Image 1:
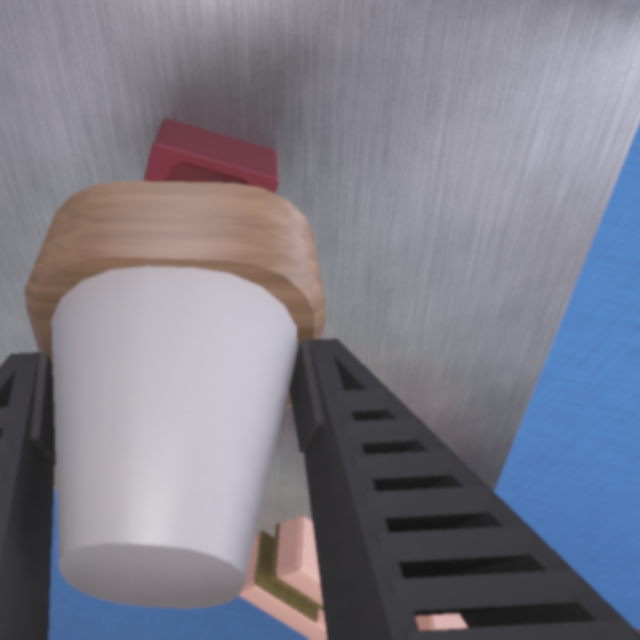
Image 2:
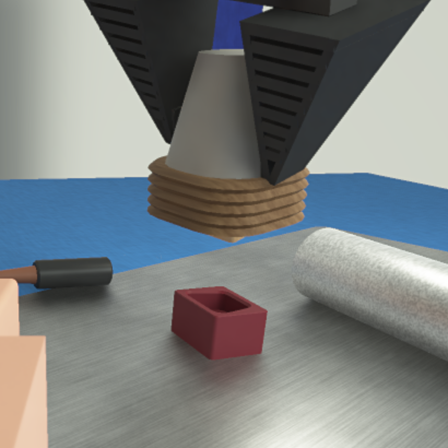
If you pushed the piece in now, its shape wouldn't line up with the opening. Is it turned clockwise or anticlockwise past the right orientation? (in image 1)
It's turned anticlockwise past it.
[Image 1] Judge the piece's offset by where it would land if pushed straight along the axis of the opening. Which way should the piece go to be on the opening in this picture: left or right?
right
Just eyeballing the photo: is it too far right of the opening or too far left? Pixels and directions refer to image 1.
It's too far left.
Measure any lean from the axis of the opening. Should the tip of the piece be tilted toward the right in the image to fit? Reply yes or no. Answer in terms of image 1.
yes
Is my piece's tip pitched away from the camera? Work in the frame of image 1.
No.
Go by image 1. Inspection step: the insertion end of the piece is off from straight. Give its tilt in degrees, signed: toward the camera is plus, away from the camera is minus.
6°
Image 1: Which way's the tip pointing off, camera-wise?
Toward the camera.
